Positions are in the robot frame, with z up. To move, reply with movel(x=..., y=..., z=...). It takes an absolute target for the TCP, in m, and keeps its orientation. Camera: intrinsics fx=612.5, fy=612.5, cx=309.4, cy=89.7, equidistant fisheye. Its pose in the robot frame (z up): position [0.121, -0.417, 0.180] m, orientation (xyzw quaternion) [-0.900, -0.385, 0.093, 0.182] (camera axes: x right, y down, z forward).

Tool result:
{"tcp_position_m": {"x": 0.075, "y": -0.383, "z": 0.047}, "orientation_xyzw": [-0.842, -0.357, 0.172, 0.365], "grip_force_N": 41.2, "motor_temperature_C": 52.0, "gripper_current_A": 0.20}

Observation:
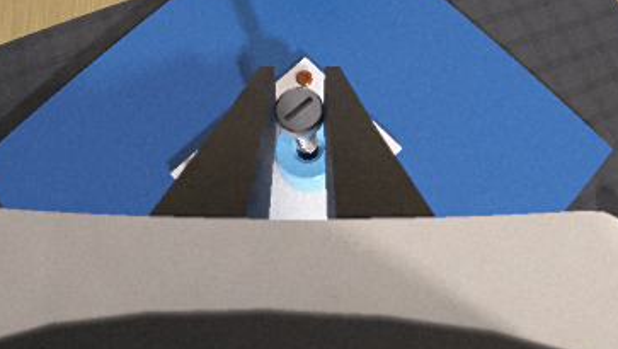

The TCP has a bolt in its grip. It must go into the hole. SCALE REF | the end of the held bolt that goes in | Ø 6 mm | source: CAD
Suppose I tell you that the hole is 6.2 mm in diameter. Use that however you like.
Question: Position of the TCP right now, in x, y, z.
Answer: {"x": 0.075, "y": -0.383, "z": 0.047}

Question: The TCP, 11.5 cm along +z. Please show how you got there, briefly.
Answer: Now at {"x": 0.075, "y": -0.383, "z": 0.047}
Move by {"x": 0.000, "y": 0.000, "z": 0.115}
x: 0.075 + 0.000 = 0.075
y: -0.383 + 0.000 = -0.383
z: 0.047 + 0.115 = 0.162
=> movel(x=0.075, y=-0.383, z=0.162)

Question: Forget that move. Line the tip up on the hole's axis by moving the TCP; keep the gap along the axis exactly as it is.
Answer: movel(x=0.075, y=-0.383, z=0.047)
